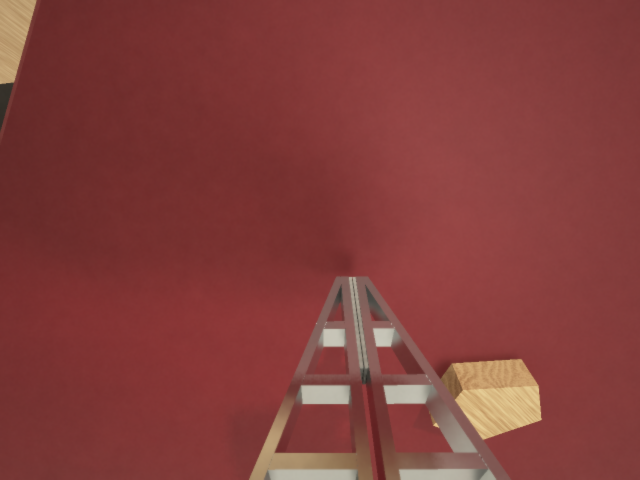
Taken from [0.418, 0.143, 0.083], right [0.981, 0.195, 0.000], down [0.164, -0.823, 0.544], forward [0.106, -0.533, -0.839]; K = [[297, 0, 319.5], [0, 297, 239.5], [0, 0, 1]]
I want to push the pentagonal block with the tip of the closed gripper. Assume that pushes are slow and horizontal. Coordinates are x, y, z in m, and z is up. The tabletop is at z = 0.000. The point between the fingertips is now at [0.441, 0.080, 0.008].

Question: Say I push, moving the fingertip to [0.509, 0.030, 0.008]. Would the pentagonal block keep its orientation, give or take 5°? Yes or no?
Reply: Yes
